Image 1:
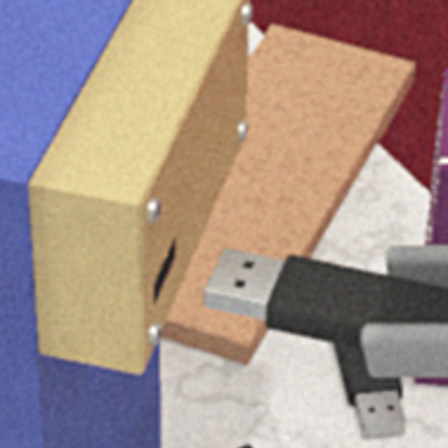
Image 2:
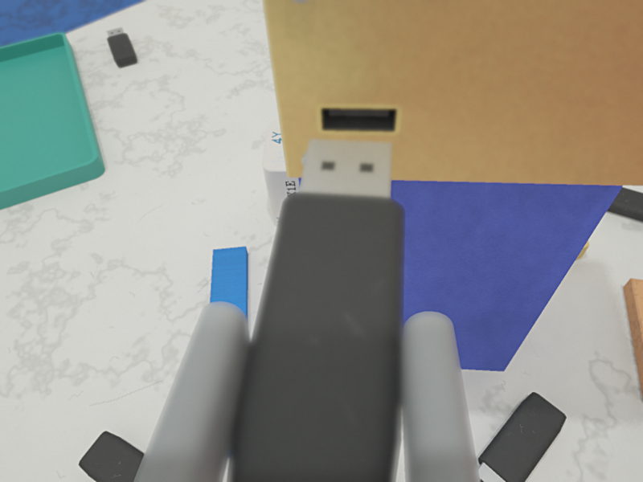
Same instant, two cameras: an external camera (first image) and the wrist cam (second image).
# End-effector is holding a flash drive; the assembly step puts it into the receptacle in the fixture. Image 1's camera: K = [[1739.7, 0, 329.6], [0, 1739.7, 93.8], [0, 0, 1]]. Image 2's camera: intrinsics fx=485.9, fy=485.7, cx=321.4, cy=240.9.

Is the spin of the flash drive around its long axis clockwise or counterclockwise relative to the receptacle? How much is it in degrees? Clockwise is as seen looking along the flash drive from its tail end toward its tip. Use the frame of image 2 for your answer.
0°

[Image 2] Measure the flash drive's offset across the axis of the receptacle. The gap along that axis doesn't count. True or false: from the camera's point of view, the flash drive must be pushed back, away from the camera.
True

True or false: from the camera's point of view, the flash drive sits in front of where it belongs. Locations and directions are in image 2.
True

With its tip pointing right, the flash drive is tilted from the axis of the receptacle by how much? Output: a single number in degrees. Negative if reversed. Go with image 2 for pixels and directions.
+2

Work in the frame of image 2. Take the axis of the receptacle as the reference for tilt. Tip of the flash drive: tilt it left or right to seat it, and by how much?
Left by 2°

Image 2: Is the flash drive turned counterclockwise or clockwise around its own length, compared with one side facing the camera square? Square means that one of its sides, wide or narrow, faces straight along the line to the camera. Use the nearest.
Counterclockwise

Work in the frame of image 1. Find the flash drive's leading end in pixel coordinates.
(214, 276)

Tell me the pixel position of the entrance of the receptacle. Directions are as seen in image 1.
(164, 271)

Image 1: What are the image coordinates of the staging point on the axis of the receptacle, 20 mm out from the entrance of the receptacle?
(268, 292)

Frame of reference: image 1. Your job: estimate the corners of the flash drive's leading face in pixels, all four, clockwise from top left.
(224, 246), (224, 264), (203, 307), (203, 289)

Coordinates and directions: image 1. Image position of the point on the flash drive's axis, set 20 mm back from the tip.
(319, 299)

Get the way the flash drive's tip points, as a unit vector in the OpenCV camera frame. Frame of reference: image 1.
[-0.96, -0.19, 0.18]

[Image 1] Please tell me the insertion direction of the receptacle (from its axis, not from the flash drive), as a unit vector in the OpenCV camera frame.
[-0.97, -0.18, 0.14]

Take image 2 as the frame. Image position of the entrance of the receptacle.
(358, 119)

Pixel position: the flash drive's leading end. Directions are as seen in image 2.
(350, 151)

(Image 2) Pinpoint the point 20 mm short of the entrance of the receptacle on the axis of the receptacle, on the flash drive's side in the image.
(353, 212)

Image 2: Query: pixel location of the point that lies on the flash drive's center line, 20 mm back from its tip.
(337, 260)

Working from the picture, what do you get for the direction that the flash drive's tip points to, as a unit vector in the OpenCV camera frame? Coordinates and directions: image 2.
[0.12, -0.78, 0.61]

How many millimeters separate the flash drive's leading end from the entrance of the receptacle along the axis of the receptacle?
9.8 mm

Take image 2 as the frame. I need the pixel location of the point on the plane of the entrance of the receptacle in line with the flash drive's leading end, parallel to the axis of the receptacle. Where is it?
(353, 110)

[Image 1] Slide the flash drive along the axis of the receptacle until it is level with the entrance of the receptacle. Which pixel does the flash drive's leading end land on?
(162, 266)
